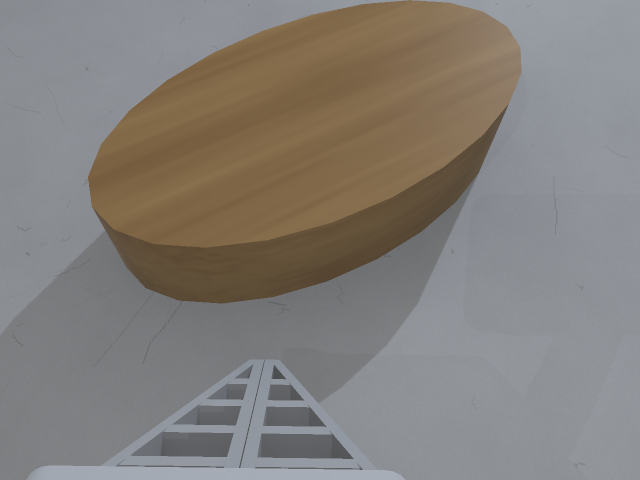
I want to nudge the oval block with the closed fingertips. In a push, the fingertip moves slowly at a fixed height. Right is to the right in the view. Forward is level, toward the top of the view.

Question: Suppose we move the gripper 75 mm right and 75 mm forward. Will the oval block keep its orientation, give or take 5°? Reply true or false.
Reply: true

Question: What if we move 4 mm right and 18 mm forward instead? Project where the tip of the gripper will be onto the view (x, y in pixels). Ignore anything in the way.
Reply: [282, 302]

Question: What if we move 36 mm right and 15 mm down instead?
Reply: [407, 390]

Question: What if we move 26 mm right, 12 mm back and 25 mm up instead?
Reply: [388, 396]
